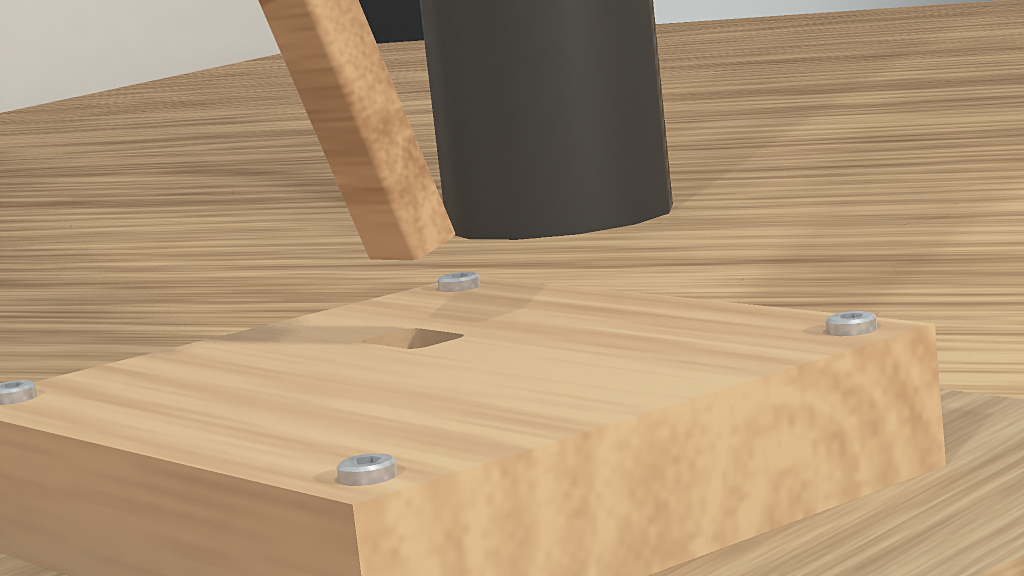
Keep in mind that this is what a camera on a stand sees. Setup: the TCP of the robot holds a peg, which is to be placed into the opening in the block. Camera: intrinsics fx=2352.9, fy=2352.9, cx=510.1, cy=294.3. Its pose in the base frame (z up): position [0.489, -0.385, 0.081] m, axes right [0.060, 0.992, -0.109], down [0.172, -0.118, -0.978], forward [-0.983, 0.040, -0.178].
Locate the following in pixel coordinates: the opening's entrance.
(412, 338)
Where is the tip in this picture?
(411, 246)
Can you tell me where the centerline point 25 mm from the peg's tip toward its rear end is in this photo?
(316, 20)
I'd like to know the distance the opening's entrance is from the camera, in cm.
24.3 cm
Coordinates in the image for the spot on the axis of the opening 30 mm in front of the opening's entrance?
(378, 48)
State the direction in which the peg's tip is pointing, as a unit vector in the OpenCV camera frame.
[0.36, 0.88, 0.32]
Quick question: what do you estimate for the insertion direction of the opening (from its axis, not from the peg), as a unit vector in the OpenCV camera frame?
[0.11, 0.98, 0.18]
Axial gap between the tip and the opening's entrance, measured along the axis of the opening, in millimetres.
9.9 mm
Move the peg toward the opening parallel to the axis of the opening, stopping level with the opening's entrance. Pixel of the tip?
(423, 341)
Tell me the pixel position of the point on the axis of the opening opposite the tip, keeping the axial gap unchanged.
(401, 243)
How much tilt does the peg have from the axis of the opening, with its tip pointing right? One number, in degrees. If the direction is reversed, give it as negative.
15
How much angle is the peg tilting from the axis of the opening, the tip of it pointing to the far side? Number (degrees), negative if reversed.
8
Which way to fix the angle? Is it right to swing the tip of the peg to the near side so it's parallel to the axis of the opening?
yes
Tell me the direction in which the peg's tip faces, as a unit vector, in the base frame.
[-0.14, 0.27, -0.95]
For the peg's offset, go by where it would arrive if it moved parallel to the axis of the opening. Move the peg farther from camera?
Yes
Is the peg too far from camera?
No
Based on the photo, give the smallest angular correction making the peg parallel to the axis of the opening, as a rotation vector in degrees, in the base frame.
[-16, -8, 0]
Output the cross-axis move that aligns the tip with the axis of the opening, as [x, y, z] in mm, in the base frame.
[-2.5, -1.0, 0.0]
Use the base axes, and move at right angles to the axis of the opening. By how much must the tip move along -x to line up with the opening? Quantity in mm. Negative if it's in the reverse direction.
2.5
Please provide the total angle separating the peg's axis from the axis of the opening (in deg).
18°
